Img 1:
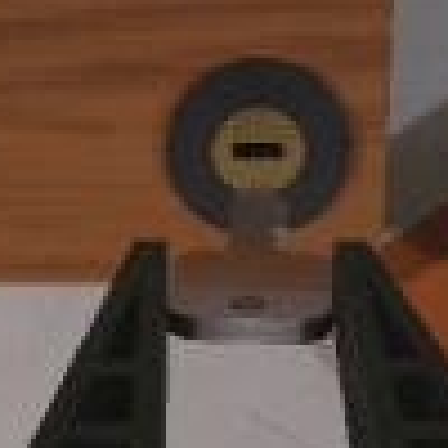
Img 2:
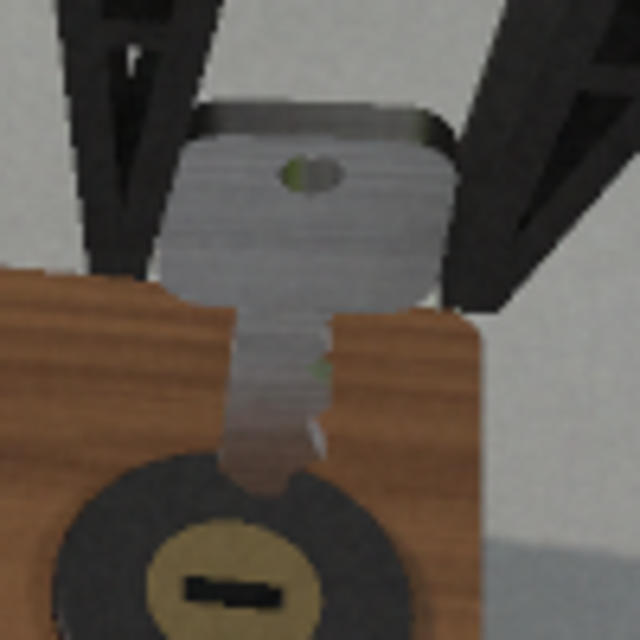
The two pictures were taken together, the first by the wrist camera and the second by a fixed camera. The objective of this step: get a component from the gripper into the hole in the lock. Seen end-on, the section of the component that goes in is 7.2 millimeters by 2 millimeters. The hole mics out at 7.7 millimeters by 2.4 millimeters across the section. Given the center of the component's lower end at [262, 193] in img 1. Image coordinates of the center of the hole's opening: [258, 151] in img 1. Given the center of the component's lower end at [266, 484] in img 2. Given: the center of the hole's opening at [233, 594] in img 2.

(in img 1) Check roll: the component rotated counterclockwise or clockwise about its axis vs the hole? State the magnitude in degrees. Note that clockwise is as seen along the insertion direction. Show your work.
Across its tip, its midline runs from [254, 192] to [270, 193]
Matched to the hole, that would run from [254, 192] to [270, 193]
So it's rolled about 0°
So: 0 degrees
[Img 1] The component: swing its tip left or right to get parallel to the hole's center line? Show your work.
Tip at [262, 193]
30 mm back along its center line: [252, 287]
If it were straight, that would be at [274, 284]
The difference has a component of 22.7 px left
At about 8.65 px/mm, that's 22.7 / 8.65 = 2.6 mm
Its rear end leans asin(2.6 / 30) = 5° that way, so its tip points right
So: Left
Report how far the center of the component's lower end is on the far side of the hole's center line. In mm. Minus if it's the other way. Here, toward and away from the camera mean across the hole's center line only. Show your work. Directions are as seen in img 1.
Img 1: tip at [262, 193], hole at [258, 151]
Img 2: tip at [266, 484], hole at [233, 594]
Let g be the gap along the axis, d the offset away from img 1's camera, and s the offset to the right in img 1
s ≈ -0.1 mm
In img 1 it looks 5.6 mm out along the axis: 0.33 g + 0.94 d = 5.6
In img 2 it looks 8.3 mm out along the axis: 0.56 g - 0.78 d + 0.27 s = 8.3
Solving: g = 15.6 mm, d = 0.5 mm
So: 0.5
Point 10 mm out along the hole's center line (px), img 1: [261, 174]
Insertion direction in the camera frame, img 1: [-0.02, -0.43, 0.90]
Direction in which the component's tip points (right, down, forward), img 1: [0.07, -0.44, 0.90]
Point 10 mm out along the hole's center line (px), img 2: [255, 520]
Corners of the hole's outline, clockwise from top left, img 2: [183, 575], [285, 586], [284, 613], [182, 602]
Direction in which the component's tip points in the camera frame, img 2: [0.11, 0.52, 0.85]
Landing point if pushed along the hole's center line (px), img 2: [232, 600]
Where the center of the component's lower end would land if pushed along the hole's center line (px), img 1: [258, 155]
